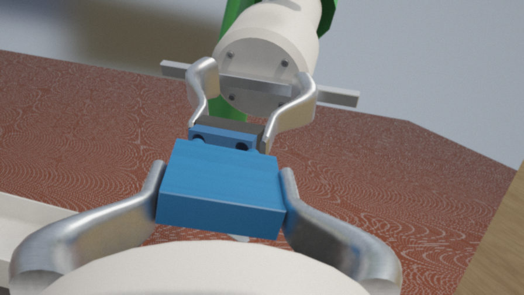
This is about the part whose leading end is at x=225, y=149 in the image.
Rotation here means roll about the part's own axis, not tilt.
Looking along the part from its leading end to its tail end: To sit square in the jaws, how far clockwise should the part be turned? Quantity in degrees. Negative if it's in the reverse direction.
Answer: 8
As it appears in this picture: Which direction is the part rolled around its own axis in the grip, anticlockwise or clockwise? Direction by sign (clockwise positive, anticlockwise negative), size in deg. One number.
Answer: 8
